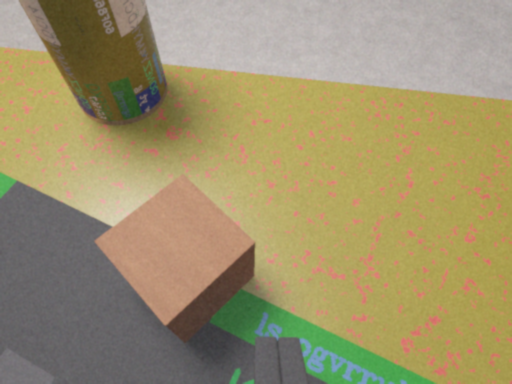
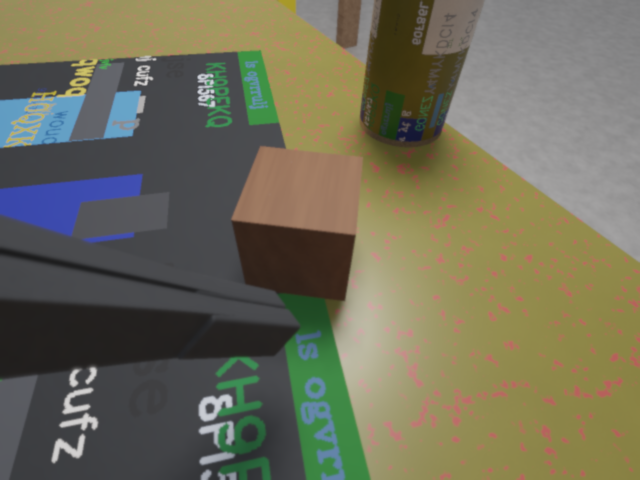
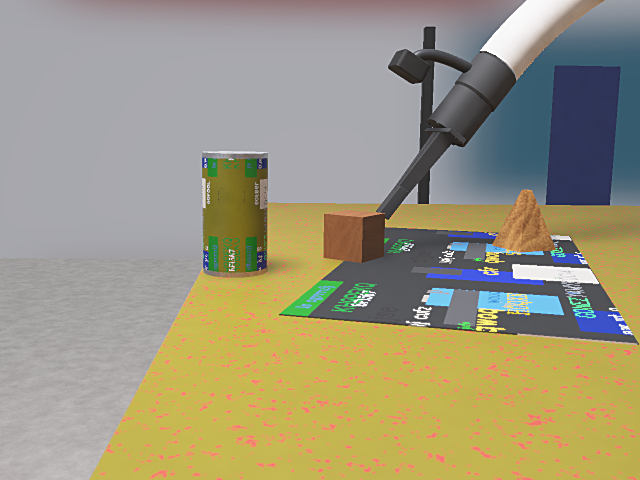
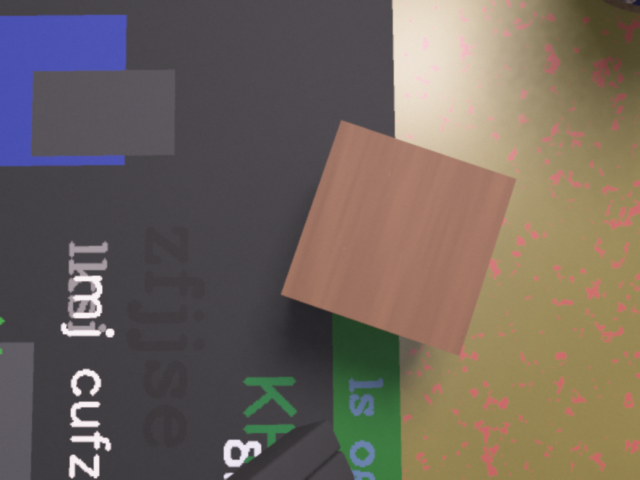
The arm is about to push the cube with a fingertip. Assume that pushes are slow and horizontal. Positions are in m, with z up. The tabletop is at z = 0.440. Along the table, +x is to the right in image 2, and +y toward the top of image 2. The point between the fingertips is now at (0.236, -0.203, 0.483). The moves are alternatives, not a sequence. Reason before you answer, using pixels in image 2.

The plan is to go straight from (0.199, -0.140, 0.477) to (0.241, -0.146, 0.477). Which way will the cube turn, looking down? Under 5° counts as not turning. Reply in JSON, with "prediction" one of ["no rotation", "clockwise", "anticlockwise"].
Center of mass: (303, 224)
Path: (205, 206) to (295, 217)
Looking along the push, its line passes 0.007 m right of the center of mass.
Pushing on the right turns it counterclockwise.
Answer: {"prediction": "anticlockwise"}

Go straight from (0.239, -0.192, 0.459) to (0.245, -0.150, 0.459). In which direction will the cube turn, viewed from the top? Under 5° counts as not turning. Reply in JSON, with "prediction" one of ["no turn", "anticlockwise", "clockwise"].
Center of mass: (303, 224)
Path: (287, 325) to (302, 248)
Looking along the push, its line passes 0.002 m right of the center of mass.
That leaves almost no lever to turn it.
Answer: {"prediction": "no turn"}

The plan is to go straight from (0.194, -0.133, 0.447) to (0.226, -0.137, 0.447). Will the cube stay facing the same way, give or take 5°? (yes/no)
Center of mass: (303, 224)
Path: (212, 236) to (268, 243)
The line of the push goes through the center of mass.
That leaves almost no lever to turn it.
Answer: yes

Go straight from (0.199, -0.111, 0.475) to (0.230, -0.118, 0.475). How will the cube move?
Center of mass: (303, 224)
Path: (219, 170) to (275, 181)
Looking along the push, its line passes 0.016 m left of the center of mass.
Pushing on the left turns it clockwise.
Answer: It slides, and turns clockwise by about 15° (seen from above).

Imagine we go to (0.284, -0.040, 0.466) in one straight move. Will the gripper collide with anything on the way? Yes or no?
Path of the gripper's tip: (273, 322) to (365, 117)
Height above the table: 0.043 m to 0.026 m
After 0.030 m, a finger hits the cube at (298, 237).
Answer: Yes

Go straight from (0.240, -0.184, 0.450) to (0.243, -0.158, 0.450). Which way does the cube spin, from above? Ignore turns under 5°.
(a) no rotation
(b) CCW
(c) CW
Center of mass: (303, 224)
Path: (289, 319) to (299, 273)
Looking along the push, its line passes 0.001 m right of the center of mass.
That leaves almost no lever to turn it.
Answer: a
